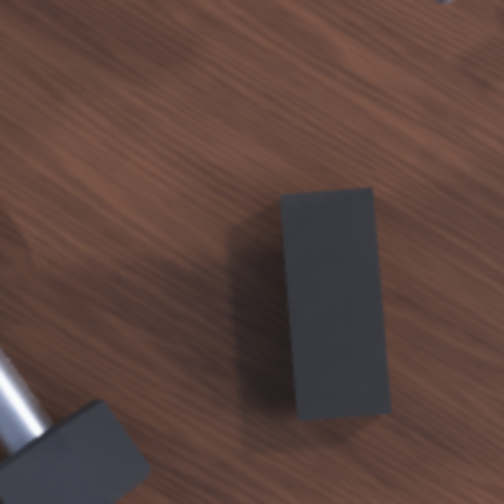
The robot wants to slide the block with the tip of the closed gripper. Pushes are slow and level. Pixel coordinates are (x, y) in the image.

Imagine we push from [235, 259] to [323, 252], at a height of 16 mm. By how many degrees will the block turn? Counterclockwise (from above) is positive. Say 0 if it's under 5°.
-28
